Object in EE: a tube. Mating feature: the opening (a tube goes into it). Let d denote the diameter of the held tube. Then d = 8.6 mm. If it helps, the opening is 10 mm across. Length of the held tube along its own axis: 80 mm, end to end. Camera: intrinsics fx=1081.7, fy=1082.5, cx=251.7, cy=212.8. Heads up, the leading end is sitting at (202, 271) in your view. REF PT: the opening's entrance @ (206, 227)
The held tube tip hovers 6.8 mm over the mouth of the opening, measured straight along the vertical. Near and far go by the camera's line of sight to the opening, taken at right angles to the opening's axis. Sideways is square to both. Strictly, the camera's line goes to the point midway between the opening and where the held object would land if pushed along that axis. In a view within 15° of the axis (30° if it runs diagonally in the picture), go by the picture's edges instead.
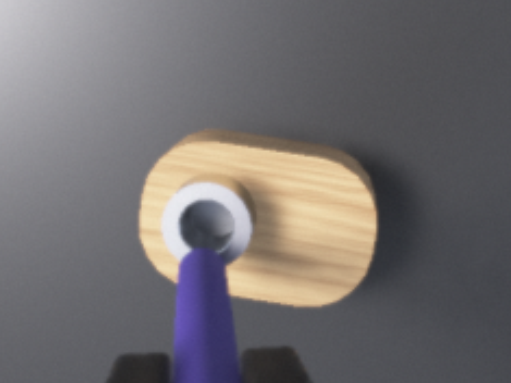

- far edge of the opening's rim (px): (193, 250)
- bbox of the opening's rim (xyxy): [178, 200, 233, 253]
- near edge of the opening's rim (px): (219, 203)
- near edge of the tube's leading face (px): (213, 250)
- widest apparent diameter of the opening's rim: 55 px
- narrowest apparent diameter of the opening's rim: 53 px
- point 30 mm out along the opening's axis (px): (178, 272)
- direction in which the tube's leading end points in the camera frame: [-0.06, -0.19, 0.98]
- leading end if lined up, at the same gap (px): (200, 236)
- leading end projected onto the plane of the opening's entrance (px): (207, 261)
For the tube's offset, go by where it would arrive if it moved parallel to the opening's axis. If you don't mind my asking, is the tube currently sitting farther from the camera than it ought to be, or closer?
farther
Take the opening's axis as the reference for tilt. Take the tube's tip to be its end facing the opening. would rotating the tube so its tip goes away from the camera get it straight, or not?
no
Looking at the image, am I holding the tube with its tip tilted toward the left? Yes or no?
Yes
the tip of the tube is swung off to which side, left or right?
left
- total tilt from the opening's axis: 9 degrees
